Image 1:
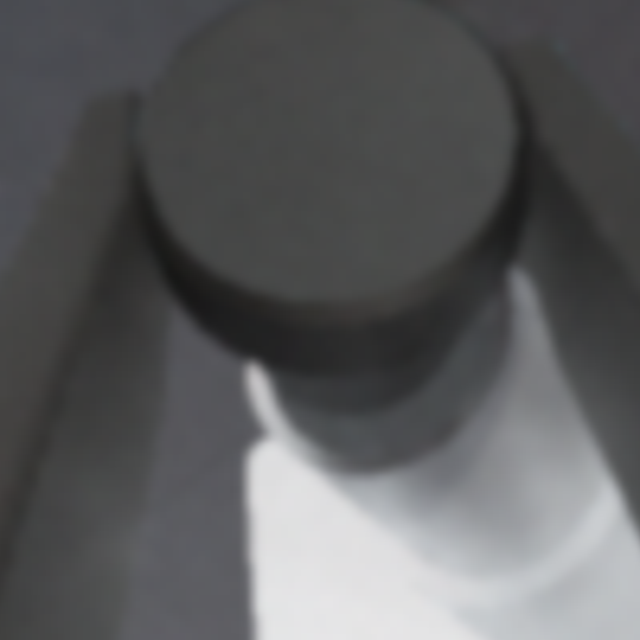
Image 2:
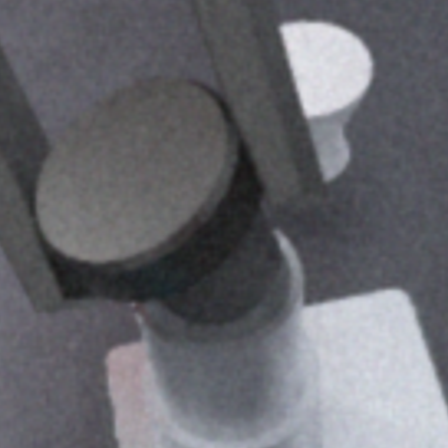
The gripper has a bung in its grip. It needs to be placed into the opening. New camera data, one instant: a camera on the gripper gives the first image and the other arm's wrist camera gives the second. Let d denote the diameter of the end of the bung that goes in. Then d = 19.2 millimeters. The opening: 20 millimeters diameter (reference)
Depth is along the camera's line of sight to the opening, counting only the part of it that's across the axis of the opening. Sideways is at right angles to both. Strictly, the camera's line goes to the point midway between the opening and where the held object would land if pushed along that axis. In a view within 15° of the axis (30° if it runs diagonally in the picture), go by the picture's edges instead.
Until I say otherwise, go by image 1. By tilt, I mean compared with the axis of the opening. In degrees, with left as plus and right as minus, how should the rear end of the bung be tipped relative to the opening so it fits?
+17°
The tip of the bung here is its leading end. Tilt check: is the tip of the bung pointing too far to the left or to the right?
left
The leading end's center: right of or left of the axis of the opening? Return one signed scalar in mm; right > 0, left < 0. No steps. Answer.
-0.4
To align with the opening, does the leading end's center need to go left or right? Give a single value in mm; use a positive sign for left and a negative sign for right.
-0.4
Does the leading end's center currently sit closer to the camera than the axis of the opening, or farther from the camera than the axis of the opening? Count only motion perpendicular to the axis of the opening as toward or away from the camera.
farther
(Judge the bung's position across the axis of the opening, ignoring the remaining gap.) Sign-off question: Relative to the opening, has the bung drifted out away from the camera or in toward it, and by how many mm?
Out away from the camera, 0.8 mm
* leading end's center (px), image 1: (351,307)
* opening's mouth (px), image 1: (377,327)
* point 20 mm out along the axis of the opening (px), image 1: (263,211)
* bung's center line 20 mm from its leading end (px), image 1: (334,166)
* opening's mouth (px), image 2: (216,280)
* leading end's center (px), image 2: (221,268)
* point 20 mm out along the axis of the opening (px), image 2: (202,185)
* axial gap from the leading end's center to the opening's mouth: 3.2 mm
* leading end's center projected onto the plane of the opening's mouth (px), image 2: (223,282)
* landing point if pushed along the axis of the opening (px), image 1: (368,324)
